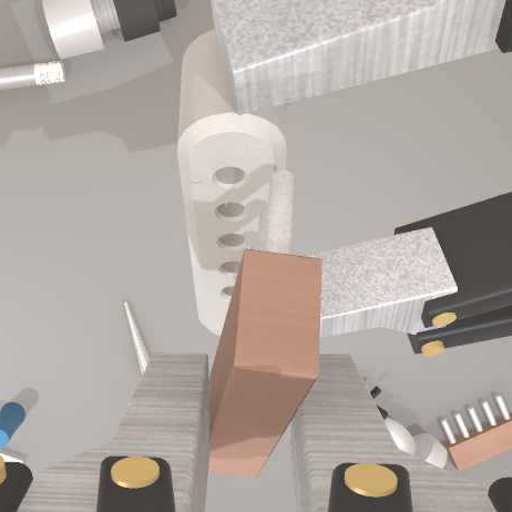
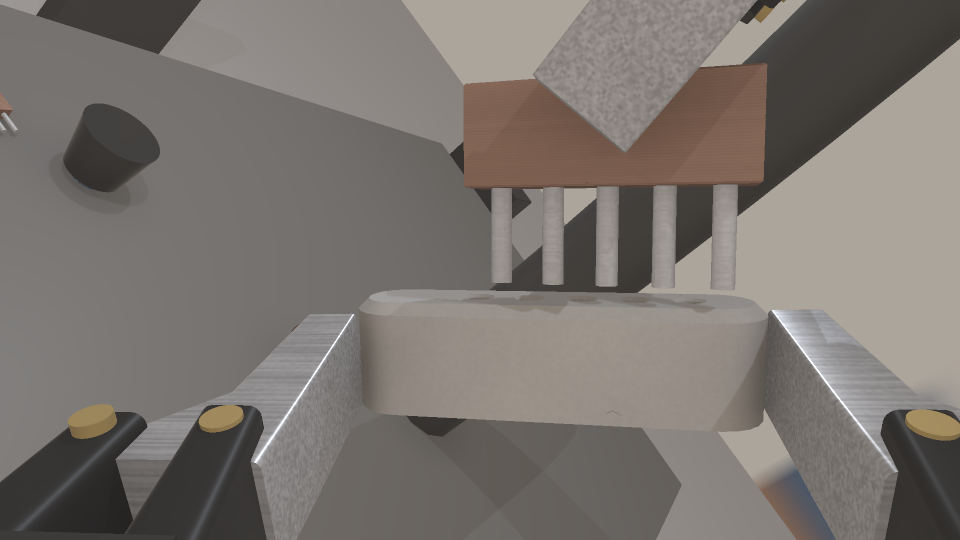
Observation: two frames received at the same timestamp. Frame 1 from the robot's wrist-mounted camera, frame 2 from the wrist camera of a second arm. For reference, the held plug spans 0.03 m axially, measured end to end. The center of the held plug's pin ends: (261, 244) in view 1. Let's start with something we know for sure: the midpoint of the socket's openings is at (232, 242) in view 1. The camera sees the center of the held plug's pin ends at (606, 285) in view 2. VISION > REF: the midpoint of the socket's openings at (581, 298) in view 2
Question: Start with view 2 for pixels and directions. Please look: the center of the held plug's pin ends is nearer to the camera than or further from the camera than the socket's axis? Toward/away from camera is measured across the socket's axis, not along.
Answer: Nearer
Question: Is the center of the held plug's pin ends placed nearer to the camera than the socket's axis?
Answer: Yes
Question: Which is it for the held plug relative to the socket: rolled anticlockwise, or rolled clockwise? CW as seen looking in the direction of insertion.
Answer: Clockwise
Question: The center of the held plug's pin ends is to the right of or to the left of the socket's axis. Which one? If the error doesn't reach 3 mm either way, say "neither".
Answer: Right
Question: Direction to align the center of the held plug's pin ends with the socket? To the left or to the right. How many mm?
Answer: Left, 3.7 mm
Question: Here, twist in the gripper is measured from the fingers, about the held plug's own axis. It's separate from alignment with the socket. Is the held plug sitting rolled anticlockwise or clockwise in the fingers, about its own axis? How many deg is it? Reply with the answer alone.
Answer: Clockwise, 8.7°
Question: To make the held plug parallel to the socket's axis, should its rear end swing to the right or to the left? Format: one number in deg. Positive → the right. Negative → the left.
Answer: -0.2
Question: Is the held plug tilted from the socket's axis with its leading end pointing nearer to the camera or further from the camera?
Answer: Nearer
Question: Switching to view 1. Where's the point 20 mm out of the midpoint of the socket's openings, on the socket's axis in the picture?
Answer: (231, 359)
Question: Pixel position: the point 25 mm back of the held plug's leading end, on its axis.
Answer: (249, 400)
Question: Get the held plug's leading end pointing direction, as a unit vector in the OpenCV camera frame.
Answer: [0.14, -0.87, 0.47]
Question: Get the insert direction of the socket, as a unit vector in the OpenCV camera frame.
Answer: [0.07, -0.87, 0.48]
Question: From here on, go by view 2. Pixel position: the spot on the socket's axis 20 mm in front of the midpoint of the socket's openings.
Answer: (582, 167)
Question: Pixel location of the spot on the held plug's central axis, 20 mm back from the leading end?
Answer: (608, 147)
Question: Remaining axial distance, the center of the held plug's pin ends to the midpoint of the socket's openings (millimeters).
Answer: 2.9 mm
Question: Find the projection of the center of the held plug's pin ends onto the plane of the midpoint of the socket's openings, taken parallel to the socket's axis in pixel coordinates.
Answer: (606, 304)
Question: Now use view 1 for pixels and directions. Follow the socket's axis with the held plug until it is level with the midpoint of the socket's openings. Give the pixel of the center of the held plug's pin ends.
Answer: (261, 228)
